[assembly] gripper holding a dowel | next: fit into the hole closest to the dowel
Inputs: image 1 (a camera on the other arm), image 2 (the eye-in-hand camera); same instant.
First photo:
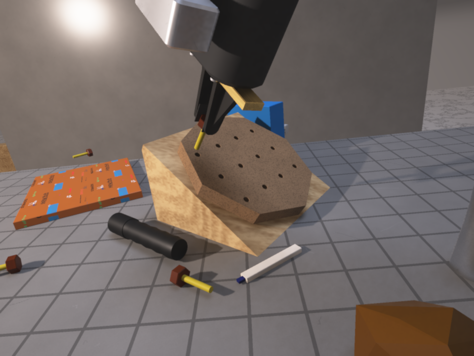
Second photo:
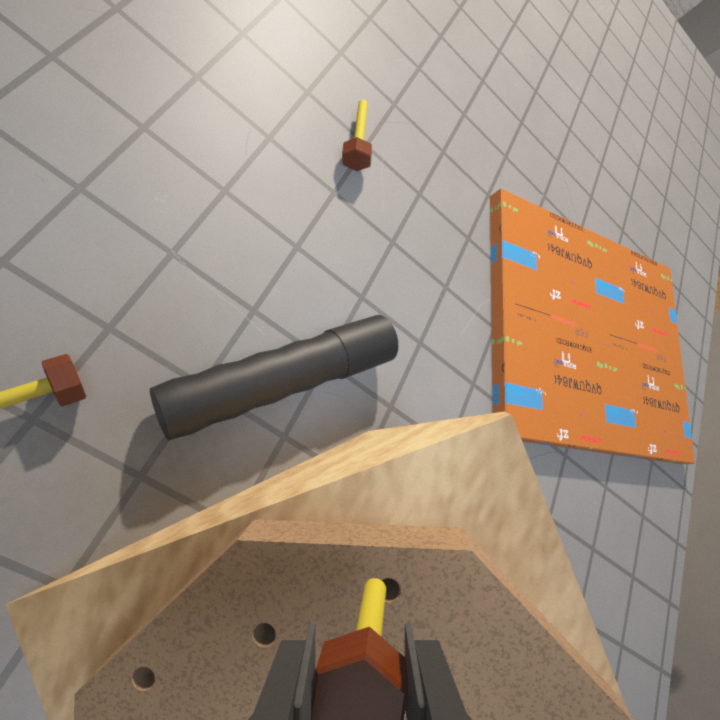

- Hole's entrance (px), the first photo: x=197, y=154
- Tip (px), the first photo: x=196, y=148
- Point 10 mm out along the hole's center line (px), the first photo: x=200, y=146
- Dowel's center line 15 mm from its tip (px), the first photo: x=202, y=135
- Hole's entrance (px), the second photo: x=388, y=590
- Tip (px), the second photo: x=375, y=589
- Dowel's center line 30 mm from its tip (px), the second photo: x=358, y=700
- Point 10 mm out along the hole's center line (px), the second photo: x=389, y=615
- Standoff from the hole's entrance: 0.0105 m
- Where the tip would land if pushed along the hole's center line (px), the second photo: x=375, y=565
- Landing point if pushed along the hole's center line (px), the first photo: x=193, y=157
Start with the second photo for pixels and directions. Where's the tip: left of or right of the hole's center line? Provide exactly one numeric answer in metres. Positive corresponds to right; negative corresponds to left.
-0.0028
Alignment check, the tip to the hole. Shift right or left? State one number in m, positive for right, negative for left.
0.0028
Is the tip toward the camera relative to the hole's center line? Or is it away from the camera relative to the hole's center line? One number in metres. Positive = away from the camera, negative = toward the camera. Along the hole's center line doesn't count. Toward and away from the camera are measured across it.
-0.0053
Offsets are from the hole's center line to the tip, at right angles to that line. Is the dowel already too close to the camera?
Yes
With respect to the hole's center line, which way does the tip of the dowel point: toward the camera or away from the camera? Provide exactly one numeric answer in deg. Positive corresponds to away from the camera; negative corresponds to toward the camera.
0
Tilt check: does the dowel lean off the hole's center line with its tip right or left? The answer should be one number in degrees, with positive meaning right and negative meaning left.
3
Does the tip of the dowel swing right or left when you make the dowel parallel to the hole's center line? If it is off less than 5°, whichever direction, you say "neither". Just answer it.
neither
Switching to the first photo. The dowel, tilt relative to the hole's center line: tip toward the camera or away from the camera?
Away
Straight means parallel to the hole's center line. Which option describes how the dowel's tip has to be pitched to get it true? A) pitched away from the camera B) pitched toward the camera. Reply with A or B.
B
